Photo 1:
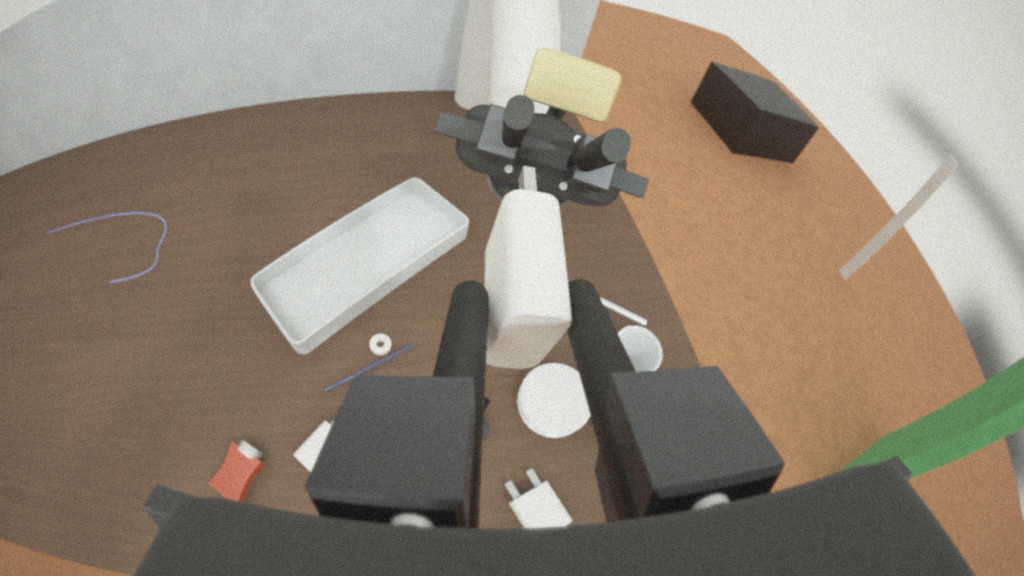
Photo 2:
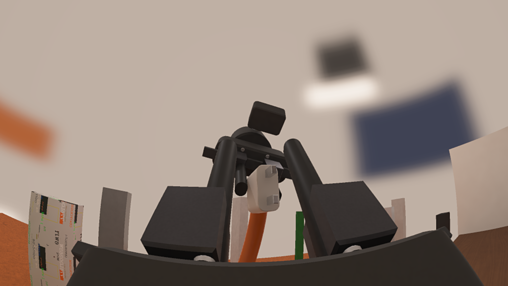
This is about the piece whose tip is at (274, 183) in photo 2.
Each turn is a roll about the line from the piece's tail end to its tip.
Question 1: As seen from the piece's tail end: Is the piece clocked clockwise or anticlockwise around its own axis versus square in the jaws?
clockwise
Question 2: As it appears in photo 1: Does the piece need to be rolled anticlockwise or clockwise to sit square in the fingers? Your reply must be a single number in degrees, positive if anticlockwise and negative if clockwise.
14
